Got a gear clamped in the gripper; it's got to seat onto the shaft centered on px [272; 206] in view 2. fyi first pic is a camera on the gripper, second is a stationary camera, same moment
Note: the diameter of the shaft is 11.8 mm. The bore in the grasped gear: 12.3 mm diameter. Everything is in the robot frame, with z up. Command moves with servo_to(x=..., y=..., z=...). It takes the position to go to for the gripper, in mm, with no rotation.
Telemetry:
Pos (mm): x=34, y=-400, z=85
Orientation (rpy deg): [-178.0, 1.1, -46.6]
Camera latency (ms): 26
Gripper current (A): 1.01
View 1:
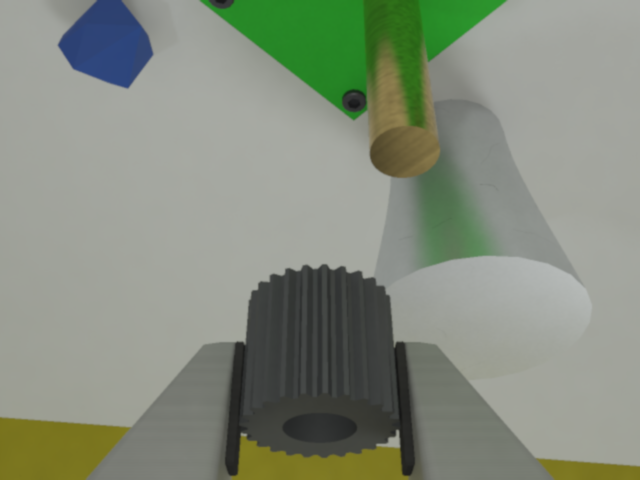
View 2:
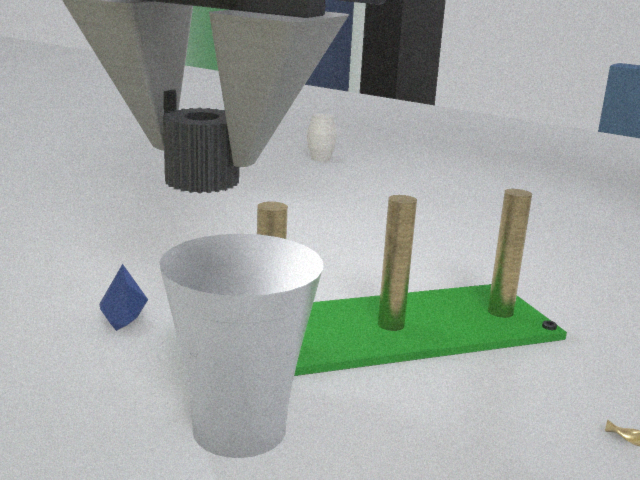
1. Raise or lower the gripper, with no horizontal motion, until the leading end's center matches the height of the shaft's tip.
servo_to(x=34, y=-400, z=72)

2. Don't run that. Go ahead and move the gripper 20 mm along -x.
servo_to(x=14, y=-400, z=85)
